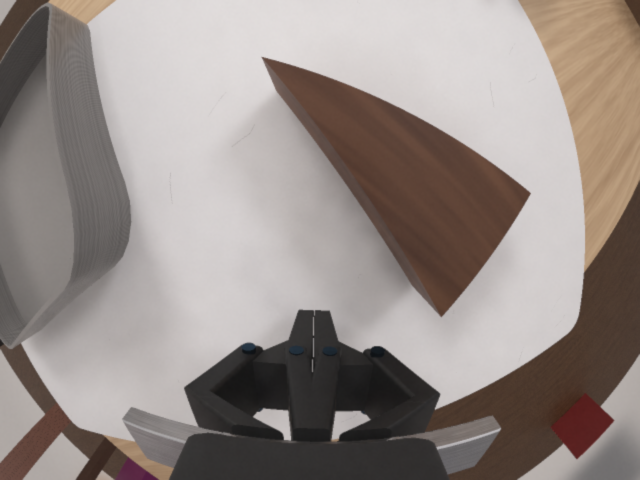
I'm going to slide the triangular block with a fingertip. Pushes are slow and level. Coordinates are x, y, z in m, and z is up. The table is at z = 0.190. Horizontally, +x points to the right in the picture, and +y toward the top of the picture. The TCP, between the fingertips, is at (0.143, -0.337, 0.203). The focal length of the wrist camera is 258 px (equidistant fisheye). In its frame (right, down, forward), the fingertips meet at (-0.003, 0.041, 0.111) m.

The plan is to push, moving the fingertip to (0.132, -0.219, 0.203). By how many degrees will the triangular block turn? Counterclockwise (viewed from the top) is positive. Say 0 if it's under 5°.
-15
